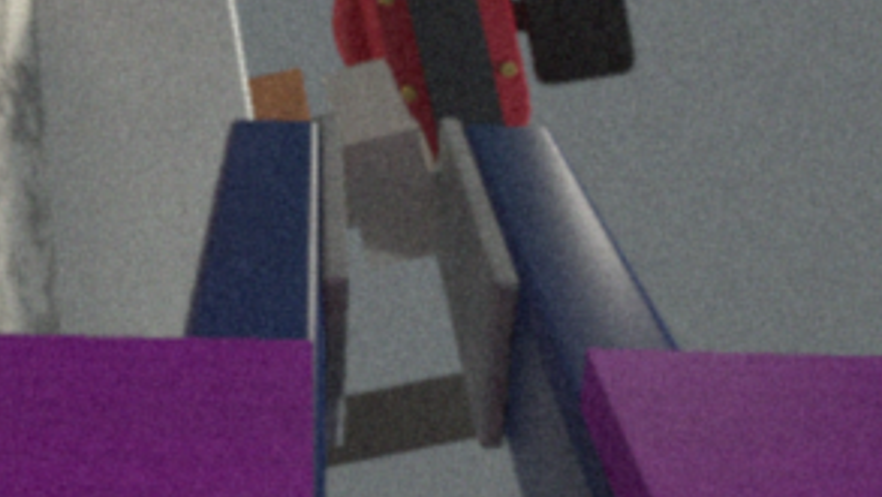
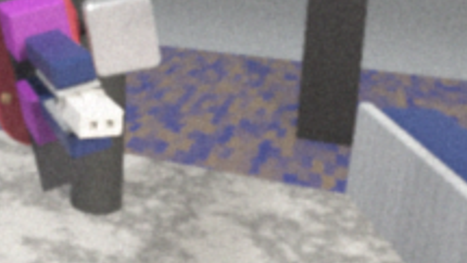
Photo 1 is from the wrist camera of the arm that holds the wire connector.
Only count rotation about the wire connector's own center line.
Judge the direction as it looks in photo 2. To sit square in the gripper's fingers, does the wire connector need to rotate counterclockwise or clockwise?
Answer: counterclockwise

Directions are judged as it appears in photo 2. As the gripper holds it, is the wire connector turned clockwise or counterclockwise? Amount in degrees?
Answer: clockwise, 15°

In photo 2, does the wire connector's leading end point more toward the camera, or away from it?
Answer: toward
